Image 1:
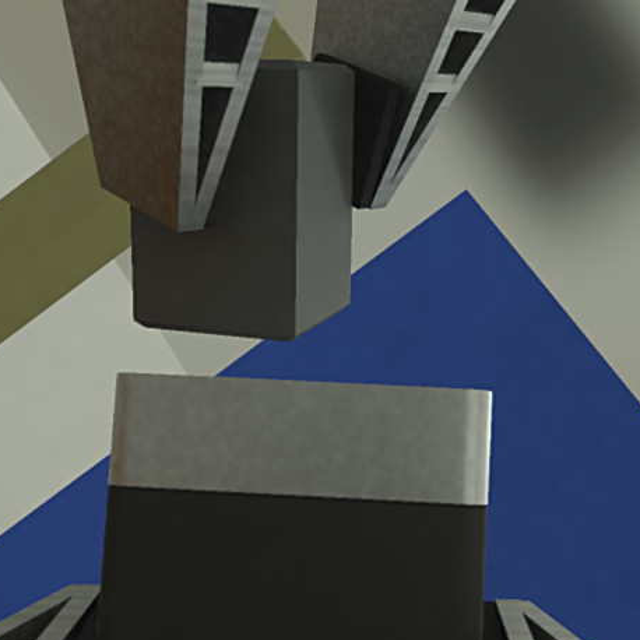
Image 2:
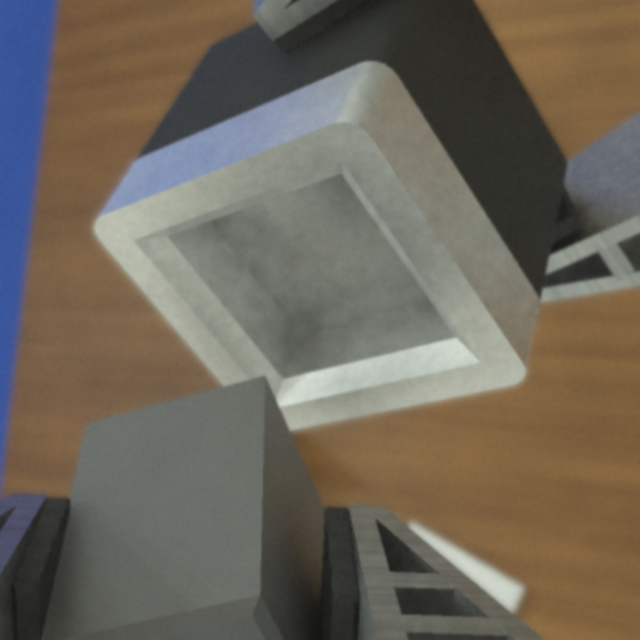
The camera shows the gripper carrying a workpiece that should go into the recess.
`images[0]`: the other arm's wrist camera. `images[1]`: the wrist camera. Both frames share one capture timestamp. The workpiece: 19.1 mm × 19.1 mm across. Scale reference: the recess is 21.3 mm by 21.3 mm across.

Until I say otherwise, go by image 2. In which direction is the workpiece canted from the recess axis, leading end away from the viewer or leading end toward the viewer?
Away
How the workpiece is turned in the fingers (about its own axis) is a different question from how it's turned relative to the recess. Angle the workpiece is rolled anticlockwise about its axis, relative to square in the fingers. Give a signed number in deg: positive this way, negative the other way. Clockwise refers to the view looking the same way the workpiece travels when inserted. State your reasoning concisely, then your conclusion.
Across its leading end, its midline runs from [133, 481] to [287, 441]
Square in the fingers, that would run from [127, 459] to [292, 464]
So it's rolled about 21° anticlockwise
Final answer: 21
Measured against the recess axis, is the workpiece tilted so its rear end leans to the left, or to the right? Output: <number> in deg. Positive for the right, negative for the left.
13
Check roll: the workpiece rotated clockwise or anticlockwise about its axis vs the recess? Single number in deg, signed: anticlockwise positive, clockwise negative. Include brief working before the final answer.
Across its leading end, its midline runs from [133, 481] to [287, 441]
Matched to the recess, that would run from [143, 494] to [278, 427]
So it's rolled about 14° clockwise
Final answer: -14
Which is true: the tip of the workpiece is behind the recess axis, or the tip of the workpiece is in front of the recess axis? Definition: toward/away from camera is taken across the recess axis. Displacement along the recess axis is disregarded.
Behind
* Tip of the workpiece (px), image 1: [247, 319]
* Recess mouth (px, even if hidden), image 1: [316, 393]
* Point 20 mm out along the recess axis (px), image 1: [327, 199]
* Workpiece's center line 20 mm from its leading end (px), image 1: [247, 145]
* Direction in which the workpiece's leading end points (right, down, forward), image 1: [-0.03, 0.97, 0.24]
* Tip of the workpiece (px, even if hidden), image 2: [209, 461]
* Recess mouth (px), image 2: [303, 299]
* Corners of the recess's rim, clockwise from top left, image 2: [159, 249], [335, 186], [452, 352], [277, 392]
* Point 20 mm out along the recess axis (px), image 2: [237, 458]
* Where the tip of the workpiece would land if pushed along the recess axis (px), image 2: [238, 396]
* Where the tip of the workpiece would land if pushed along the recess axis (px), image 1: [242, 398]
